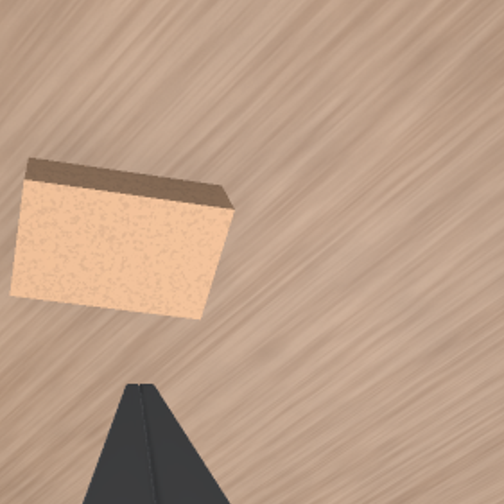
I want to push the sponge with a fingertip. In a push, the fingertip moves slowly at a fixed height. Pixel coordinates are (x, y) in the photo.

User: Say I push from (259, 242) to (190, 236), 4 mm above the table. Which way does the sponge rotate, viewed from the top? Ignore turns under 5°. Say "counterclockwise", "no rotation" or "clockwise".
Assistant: no rotation
